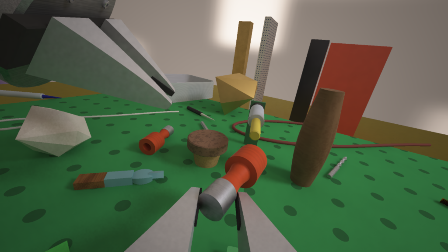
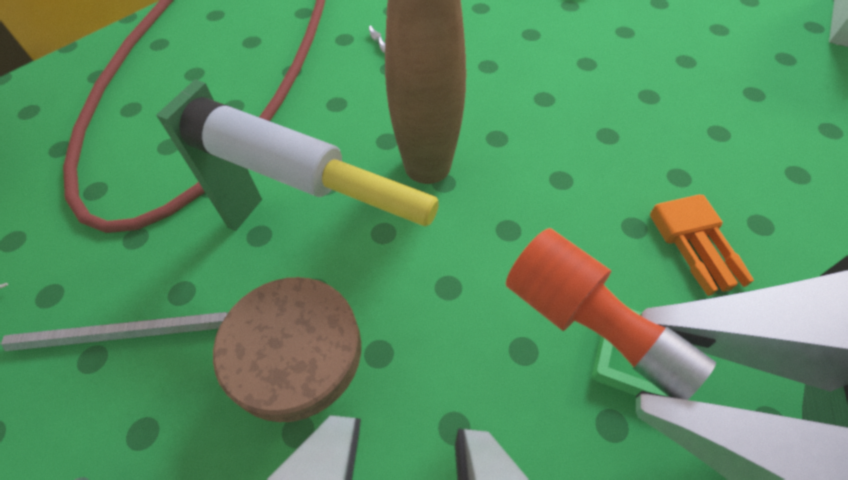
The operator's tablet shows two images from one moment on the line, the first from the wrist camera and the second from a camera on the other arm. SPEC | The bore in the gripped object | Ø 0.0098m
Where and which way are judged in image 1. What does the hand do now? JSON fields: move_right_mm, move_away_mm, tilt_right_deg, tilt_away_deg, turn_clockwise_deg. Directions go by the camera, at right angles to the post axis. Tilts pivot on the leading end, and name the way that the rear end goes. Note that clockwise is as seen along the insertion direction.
{"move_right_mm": 0.4, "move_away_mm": -3.8, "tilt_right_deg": 18, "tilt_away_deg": 3, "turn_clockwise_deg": 0}
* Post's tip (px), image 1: (254, 135)
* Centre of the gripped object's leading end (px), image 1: (252, 158)
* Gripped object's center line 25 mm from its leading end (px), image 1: (236, 177)
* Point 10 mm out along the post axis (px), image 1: (254, 141)
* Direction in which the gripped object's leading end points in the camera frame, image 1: [0.50, -0.26, 0.83]
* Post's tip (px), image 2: (433, 213)
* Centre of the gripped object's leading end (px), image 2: (528, 257)
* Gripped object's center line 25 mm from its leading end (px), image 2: (604, 314)
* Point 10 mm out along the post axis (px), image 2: (464, 225)
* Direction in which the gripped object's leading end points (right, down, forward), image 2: [-0.71, -0.58, 0.40]
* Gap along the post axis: 30 mm
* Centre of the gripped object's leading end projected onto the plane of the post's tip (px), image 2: (433, 220)
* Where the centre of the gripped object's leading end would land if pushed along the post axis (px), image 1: (253, 139)
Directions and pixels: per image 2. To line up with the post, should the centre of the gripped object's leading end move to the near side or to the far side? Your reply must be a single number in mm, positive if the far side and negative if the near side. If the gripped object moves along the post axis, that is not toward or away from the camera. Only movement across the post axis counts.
-3
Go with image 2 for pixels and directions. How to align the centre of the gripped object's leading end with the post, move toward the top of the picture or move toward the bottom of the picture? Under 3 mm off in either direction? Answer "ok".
ok
